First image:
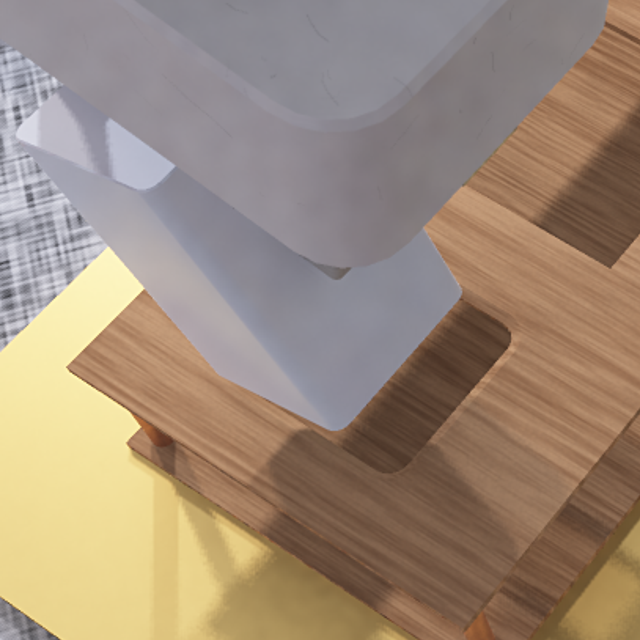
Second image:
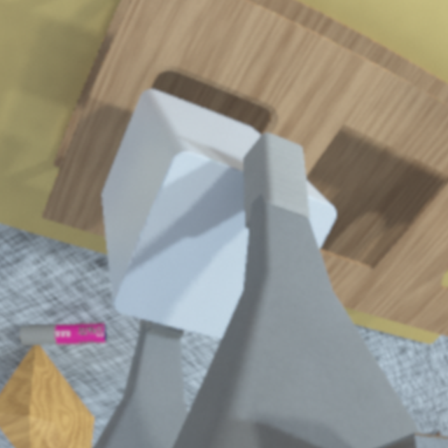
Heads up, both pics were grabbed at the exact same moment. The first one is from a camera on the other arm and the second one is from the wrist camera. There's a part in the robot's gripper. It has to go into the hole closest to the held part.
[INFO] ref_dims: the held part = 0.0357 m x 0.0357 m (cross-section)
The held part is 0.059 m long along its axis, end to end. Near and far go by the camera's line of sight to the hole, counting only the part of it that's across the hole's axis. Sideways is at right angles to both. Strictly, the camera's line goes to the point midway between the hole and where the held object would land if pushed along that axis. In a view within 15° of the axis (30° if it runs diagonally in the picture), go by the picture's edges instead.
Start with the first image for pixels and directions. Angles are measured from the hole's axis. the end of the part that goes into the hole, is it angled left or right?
right
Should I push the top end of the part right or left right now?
Right
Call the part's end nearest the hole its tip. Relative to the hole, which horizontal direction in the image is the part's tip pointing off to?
Right
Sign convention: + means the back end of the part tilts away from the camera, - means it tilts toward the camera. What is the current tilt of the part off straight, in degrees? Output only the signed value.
+15
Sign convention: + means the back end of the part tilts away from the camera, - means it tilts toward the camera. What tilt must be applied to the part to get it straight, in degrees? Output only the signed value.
-15
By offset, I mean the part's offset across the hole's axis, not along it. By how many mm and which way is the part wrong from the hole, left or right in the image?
5 mm left
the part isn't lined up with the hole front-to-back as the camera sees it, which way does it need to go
back, away from the camera
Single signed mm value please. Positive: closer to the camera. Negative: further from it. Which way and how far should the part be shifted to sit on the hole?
-3
